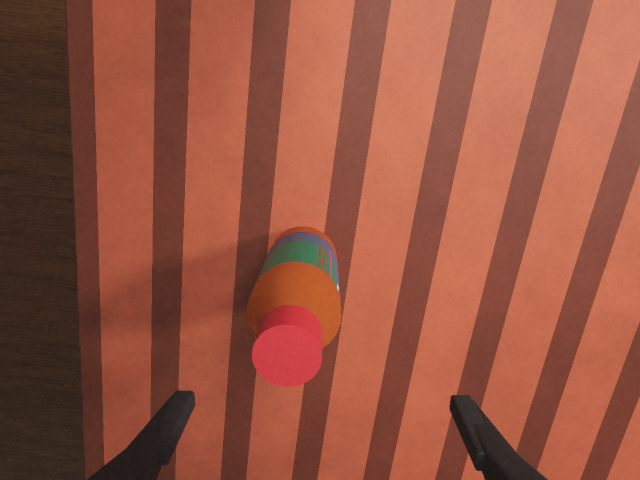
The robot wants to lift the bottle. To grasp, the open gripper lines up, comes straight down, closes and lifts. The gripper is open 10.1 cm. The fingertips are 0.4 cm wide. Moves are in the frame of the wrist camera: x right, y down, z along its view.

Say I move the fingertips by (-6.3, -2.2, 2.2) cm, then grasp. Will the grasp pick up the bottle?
No.

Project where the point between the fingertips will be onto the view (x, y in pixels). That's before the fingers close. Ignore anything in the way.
(182, 332)
